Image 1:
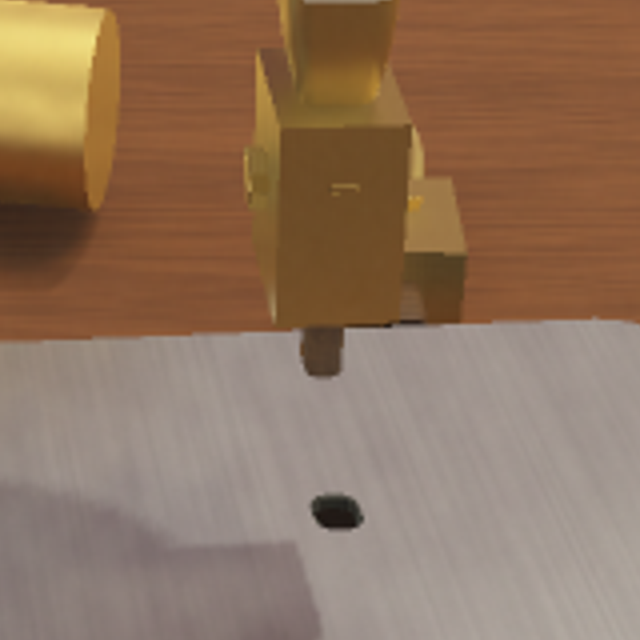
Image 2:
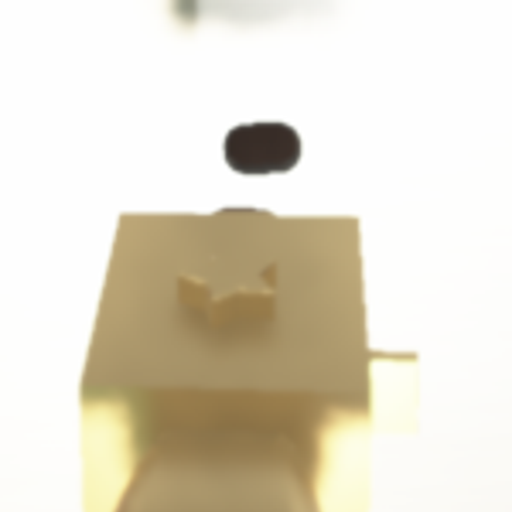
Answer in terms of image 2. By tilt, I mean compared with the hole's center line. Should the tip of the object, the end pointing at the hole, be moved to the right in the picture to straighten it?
No
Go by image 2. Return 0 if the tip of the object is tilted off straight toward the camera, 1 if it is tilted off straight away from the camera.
1
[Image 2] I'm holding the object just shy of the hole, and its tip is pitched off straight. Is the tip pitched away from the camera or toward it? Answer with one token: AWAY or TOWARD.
AWAY
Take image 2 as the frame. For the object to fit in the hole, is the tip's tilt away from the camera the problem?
Yes
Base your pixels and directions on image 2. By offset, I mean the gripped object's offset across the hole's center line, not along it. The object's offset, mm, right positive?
-2 mm
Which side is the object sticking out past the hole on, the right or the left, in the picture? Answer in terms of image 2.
left
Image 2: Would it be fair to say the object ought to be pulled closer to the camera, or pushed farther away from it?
pushed
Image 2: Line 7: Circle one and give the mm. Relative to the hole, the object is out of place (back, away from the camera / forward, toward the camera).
Forward, toward the camera, 4 mm
